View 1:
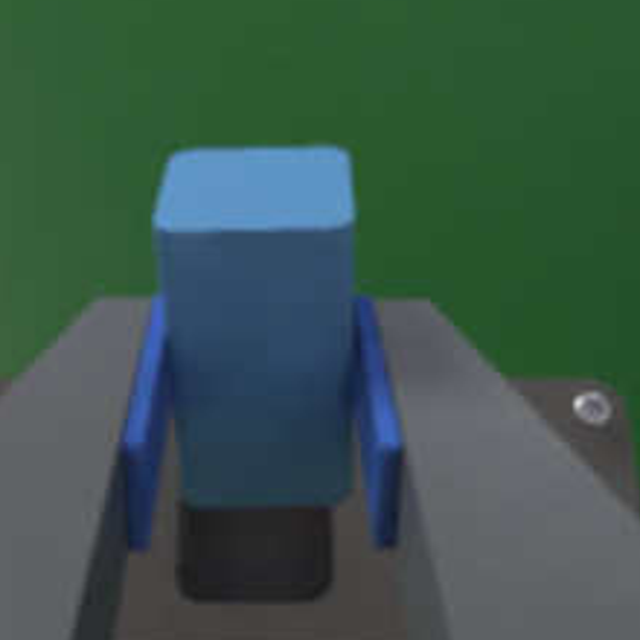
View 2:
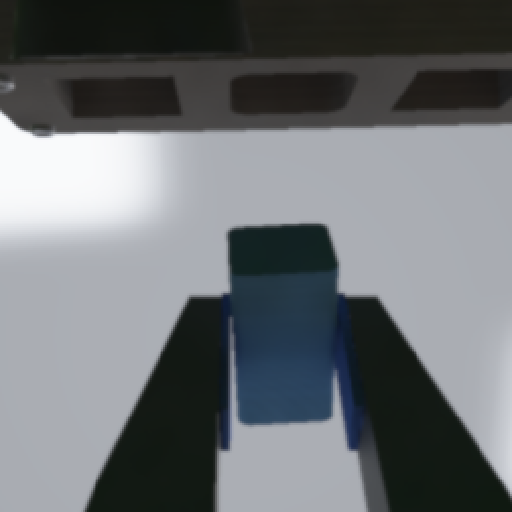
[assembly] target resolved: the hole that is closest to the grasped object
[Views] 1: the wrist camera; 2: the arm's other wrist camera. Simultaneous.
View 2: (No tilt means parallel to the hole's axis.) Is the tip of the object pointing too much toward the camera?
Yes
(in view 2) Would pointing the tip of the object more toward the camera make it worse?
Yes
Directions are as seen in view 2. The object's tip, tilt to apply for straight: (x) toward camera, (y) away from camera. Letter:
y
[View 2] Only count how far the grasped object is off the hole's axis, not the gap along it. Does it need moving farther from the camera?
No.
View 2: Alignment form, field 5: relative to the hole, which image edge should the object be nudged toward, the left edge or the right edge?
Right edge
